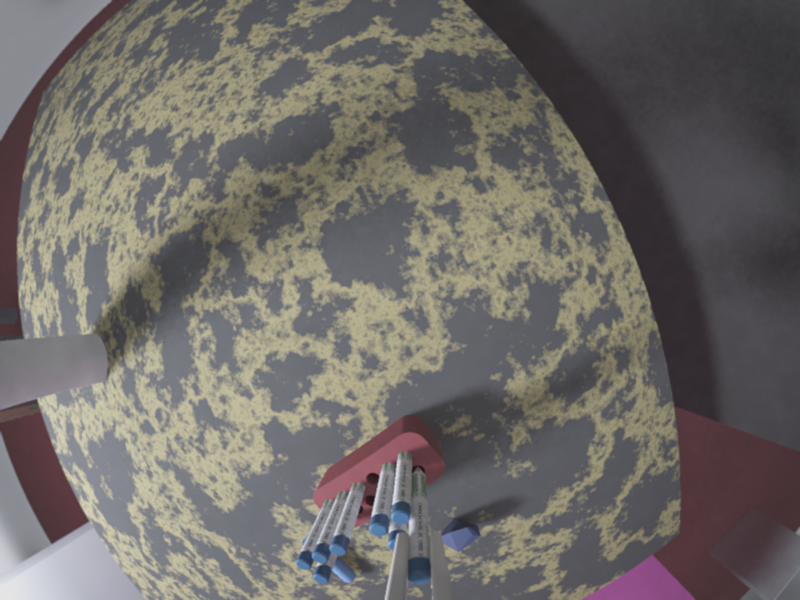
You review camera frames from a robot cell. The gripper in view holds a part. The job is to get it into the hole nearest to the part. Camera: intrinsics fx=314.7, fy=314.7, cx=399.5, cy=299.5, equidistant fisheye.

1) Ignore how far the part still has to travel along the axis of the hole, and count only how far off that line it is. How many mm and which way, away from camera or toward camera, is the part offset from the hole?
5 mm toward the camera.

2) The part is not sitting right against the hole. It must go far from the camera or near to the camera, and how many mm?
Far from the camera, by 5 mm.
